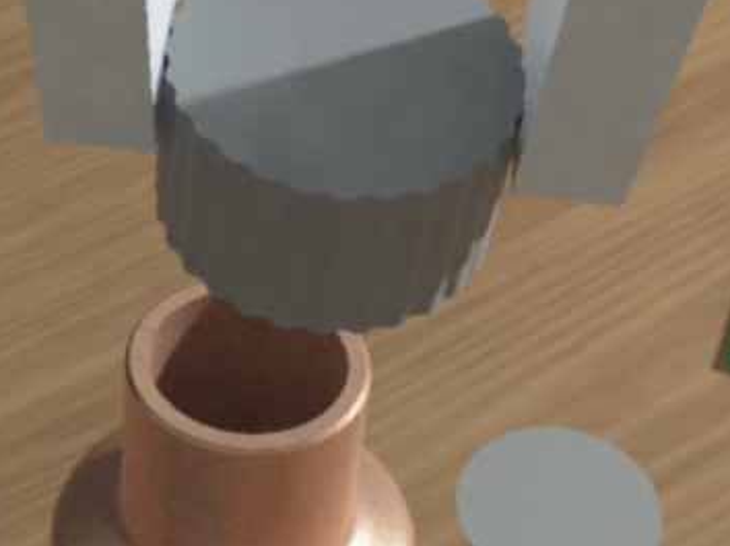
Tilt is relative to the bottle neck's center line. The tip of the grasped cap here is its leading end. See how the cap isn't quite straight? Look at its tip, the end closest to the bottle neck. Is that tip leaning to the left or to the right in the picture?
Left
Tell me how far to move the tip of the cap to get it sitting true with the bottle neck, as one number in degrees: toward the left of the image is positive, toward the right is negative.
-2°
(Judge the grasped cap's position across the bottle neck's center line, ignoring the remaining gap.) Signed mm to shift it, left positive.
5.0 mm
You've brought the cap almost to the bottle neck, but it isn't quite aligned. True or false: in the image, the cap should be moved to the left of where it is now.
True
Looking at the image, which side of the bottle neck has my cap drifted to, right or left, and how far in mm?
Right, 5.0 mm
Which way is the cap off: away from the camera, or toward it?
toward
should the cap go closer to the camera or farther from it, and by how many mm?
farther from the camera, 2.4 mm
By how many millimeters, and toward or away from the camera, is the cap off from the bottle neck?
2.4 mm toward the camera.
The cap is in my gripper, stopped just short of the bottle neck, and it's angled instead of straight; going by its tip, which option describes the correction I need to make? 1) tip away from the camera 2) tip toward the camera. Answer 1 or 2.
2
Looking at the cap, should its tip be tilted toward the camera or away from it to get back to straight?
toward
